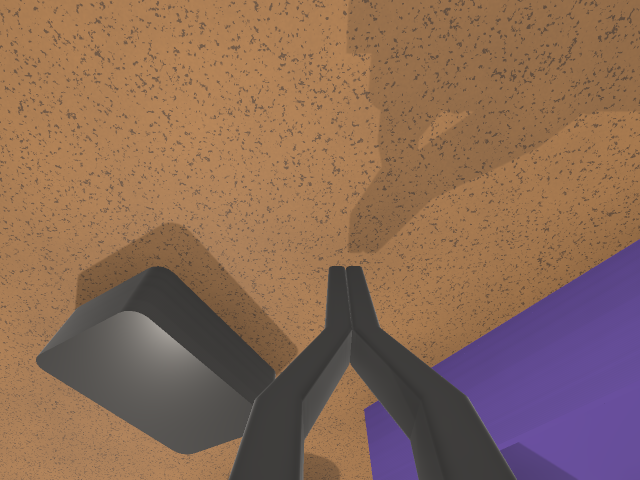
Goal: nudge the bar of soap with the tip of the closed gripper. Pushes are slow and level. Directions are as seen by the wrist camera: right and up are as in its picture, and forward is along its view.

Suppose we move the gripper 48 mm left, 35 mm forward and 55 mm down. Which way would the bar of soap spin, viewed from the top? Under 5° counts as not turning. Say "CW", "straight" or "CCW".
CW

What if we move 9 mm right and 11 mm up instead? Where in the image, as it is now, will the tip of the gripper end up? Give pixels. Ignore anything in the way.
(371, 254)

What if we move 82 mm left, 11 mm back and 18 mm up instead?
(85, 232)
